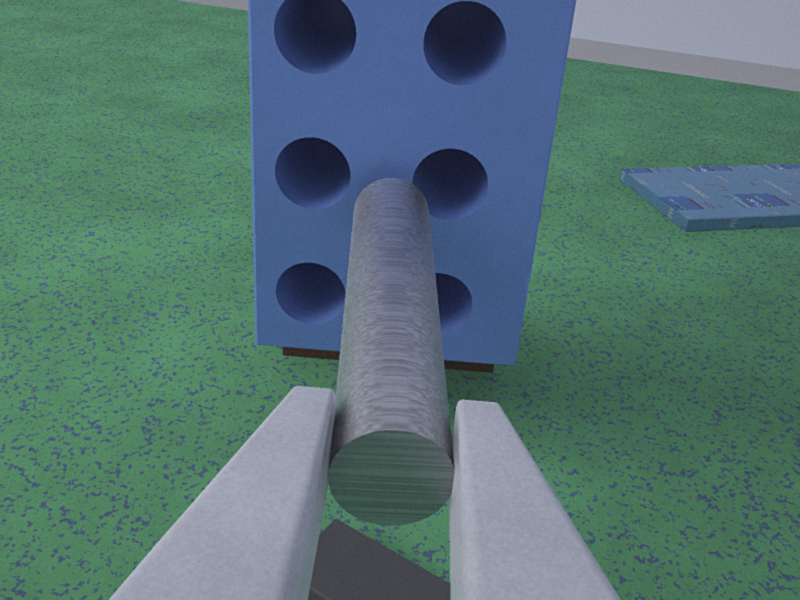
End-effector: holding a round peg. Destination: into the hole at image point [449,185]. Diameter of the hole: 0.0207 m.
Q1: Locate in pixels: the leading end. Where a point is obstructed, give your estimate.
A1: (391,213)
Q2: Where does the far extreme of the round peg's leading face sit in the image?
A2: (390,246)
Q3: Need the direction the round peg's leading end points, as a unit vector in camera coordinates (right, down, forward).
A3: [-0.01, -0.50, 0.87]
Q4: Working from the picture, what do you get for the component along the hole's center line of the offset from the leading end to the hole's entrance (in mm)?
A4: 6.6 mm
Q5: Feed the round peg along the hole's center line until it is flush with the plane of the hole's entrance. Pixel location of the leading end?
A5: (392,203)
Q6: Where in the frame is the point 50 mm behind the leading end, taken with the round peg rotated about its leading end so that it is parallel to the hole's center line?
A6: (378,306)
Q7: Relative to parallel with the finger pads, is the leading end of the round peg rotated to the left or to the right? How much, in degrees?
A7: Left, 3°
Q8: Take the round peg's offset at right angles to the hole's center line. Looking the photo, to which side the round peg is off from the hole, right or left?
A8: Left
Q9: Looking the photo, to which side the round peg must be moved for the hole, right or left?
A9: Right
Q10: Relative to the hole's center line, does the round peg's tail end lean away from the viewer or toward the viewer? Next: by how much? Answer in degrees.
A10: Away, 1°
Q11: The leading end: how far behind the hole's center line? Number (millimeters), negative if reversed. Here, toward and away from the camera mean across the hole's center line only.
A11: 6.4
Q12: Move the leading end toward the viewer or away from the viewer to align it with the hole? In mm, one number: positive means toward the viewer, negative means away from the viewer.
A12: 6.4
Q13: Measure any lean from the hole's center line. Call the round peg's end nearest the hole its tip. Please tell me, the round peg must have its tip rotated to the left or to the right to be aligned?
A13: To the right.
